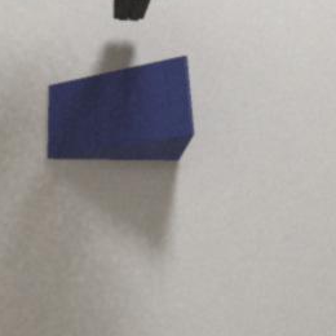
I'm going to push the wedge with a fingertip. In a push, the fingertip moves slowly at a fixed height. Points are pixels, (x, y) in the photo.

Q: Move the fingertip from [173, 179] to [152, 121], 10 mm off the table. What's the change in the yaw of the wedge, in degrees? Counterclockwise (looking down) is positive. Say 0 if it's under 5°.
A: 14
